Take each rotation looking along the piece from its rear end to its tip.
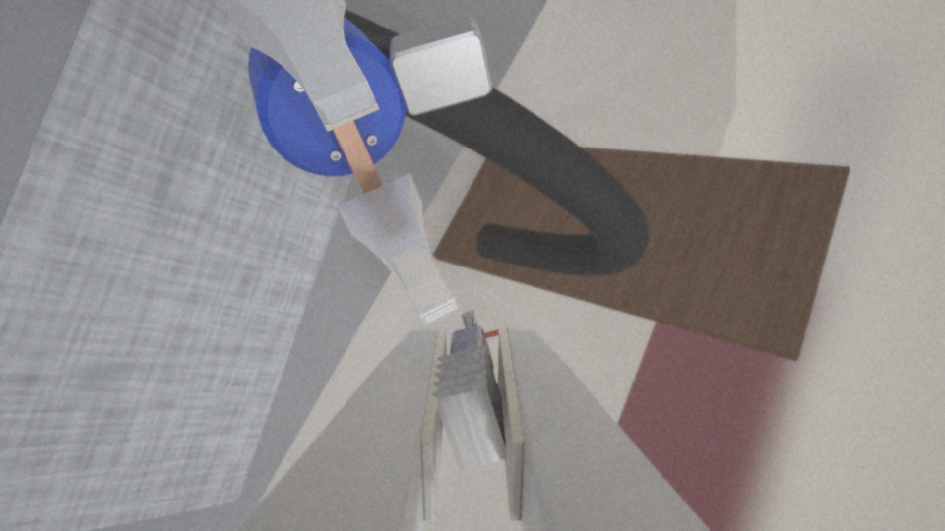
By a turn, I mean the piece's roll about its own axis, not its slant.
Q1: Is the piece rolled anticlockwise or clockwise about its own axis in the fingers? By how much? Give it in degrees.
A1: 16.0° anticlockwise
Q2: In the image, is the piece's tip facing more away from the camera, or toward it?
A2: away
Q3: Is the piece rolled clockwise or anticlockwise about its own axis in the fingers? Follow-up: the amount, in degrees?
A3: 16.0° anticlockwise
